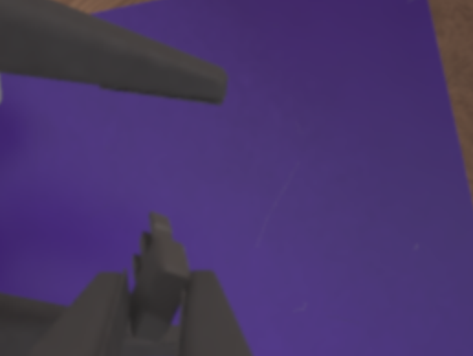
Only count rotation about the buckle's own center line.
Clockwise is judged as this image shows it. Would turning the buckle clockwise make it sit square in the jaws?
no

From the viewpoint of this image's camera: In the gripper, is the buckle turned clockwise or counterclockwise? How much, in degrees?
clockwise, 26.1 degrees
